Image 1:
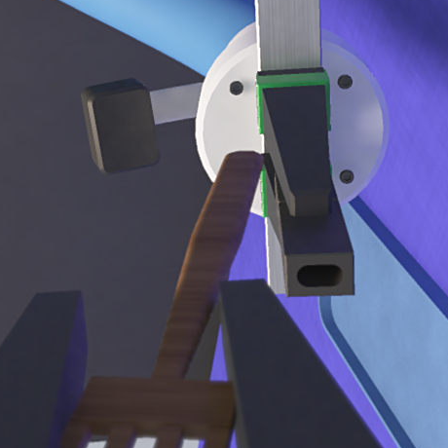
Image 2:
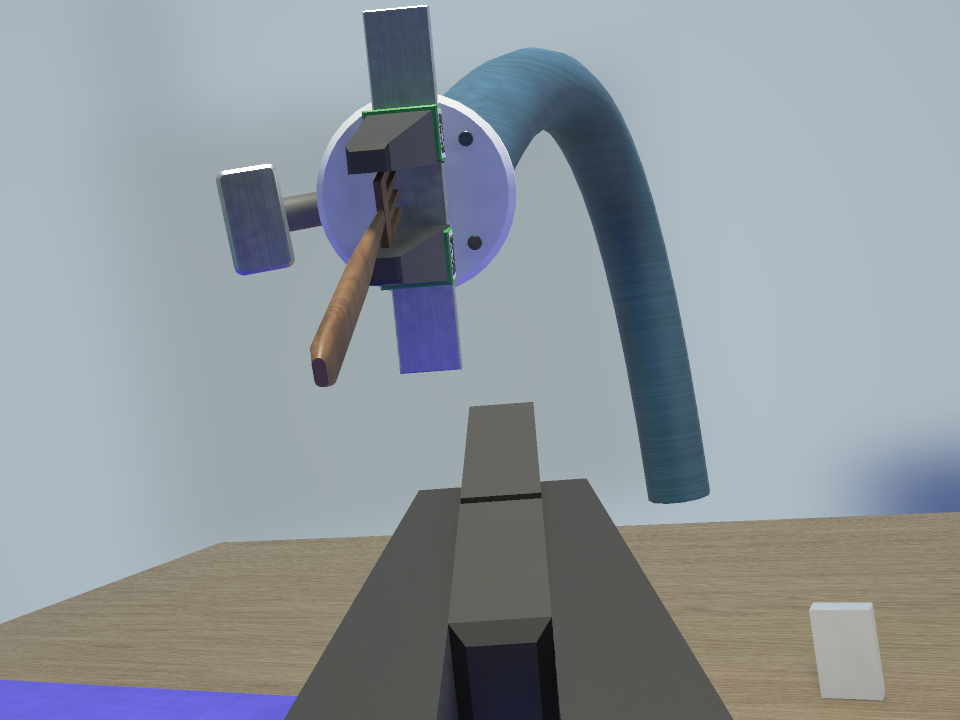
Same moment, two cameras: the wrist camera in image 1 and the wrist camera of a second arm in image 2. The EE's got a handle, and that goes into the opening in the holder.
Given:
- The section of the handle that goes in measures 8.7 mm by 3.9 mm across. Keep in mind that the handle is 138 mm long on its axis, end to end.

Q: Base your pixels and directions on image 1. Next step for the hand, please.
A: Swing the handle's rear end 6.0° to the right, pivoting on its leading end. Move the handle 13 mm to the right and 30 mm away from the viewer. Then guide it straight in.
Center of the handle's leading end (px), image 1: (245, 155)
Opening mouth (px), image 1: (319, 275)
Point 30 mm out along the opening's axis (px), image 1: (332, 337)
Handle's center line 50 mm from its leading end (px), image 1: (216, 238)
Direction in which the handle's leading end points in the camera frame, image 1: [0.22, -0.29, 0.93]
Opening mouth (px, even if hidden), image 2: (505, 446)
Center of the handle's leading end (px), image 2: (319, 372)
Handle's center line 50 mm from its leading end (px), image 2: (357, 277)
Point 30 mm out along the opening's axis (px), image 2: (504, 389)
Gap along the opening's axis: 0 mm
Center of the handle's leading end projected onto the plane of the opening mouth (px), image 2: (319, 373)
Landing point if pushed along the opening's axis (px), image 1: (245, 155)
